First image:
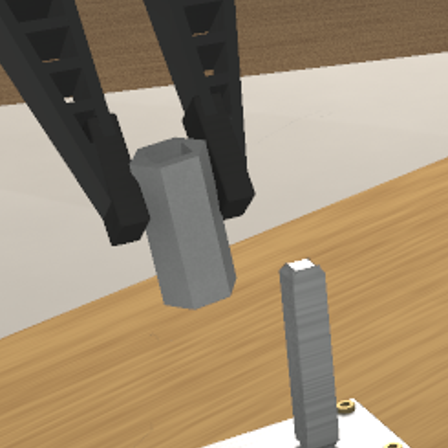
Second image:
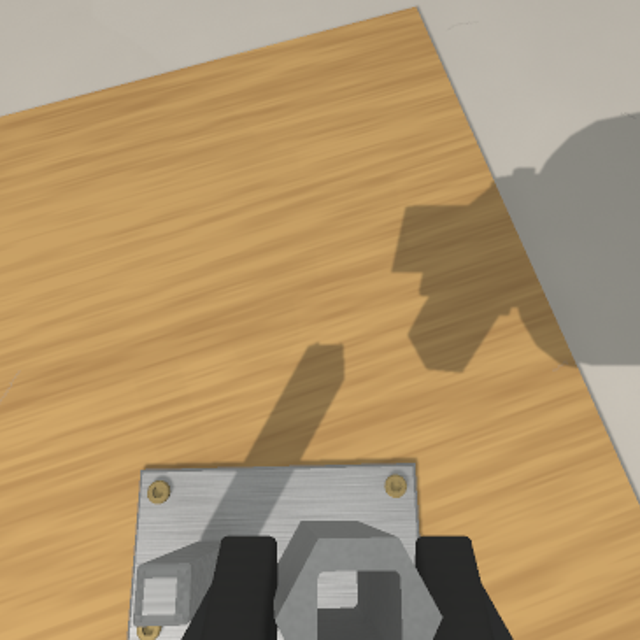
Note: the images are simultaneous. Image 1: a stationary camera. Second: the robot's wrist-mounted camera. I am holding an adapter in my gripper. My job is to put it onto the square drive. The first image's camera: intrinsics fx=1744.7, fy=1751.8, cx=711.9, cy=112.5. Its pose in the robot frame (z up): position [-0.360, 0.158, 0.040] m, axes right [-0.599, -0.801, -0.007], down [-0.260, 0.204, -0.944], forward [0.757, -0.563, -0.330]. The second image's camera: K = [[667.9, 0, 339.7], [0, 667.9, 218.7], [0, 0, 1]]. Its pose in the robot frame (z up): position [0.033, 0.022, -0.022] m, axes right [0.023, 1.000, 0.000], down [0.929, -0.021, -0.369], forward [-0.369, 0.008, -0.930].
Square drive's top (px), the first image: [301, 264]
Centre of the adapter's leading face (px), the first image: [201, 292]
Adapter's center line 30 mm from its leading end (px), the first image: [175, 186]
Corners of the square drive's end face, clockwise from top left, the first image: [281, 263], [308, 256], [320, 265], [293, 273]
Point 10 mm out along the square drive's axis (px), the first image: [298, 230]
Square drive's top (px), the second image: [159, 596]
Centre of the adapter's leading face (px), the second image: [328, 575]
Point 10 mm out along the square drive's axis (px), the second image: [143, 606]
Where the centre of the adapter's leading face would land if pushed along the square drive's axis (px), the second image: [328, 574]
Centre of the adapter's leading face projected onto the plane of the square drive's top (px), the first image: [201, 296]

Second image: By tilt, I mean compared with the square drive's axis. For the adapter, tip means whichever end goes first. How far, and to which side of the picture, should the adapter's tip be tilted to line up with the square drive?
6.2° to the right

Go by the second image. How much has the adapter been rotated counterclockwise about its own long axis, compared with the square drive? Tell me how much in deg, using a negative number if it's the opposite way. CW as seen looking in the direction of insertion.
-1.3

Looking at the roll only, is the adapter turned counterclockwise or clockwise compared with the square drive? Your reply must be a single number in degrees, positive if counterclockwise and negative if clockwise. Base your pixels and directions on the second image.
-1.3

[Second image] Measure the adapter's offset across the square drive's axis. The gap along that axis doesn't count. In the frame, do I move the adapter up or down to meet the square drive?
down

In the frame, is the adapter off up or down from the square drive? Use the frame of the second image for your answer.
up

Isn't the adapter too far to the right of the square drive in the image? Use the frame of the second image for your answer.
Yes

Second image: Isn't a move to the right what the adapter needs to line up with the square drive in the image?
No
